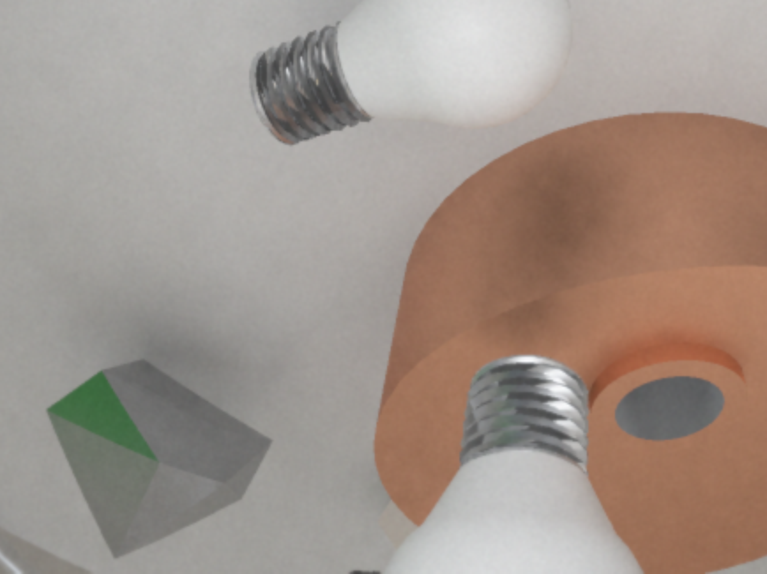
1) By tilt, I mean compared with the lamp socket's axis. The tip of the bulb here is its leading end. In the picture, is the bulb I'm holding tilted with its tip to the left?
No
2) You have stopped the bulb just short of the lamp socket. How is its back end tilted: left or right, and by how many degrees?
Left, 2°
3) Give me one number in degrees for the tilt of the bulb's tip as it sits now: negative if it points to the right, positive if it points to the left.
-2°
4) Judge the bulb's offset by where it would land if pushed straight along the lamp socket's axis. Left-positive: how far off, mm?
20.7 mm
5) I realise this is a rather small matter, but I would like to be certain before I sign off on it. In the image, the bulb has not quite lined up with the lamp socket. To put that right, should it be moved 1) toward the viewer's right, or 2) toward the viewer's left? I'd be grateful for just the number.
1
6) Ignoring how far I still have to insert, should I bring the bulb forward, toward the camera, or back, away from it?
I should bring it back.
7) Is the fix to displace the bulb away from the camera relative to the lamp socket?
Yes
